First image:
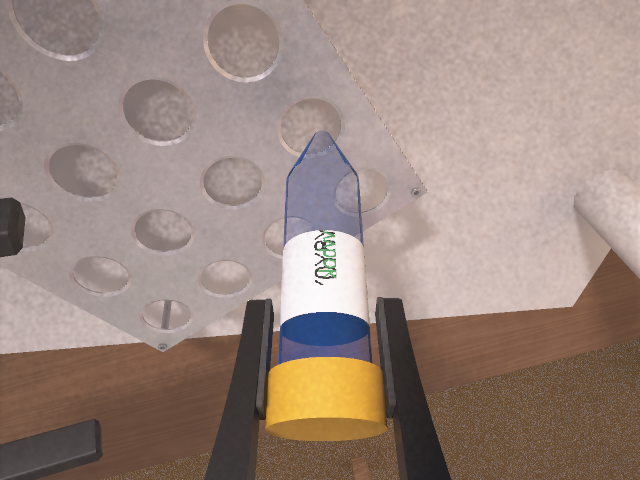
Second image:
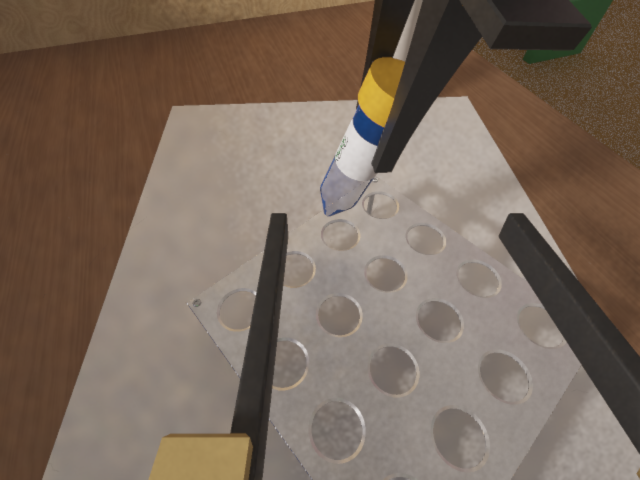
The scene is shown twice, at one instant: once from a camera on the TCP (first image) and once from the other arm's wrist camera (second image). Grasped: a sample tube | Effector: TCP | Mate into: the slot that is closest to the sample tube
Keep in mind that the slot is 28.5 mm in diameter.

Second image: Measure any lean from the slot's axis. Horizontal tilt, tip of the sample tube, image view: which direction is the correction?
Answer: Right

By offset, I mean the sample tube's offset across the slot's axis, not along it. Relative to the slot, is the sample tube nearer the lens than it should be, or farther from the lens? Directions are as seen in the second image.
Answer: Nearer

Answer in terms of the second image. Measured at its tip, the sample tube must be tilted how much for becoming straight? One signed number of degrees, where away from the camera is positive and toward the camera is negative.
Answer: -5°

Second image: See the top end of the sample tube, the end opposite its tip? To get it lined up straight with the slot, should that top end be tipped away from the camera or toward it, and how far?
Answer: Away from the camera, 5 degrees.
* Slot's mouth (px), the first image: (311, 128)
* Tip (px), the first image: (321, 136)
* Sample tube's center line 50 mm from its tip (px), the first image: (323, 240)
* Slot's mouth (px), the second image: (340, 234)
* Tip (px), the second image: (328, 212)
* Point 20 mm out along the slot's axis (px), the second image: (342, 218)
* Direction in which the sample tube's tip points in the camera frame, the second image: [-0.28, 0.49, 0.83]
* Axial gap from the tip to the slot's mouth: 28 mm
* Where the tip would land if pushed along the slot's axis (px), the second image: (327, 235)
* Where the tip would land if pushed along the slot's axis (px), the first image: (312, 106)

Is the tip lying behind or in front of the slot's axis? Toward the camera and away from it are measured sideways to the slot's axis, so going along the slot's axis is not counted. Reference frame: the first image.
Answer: In front
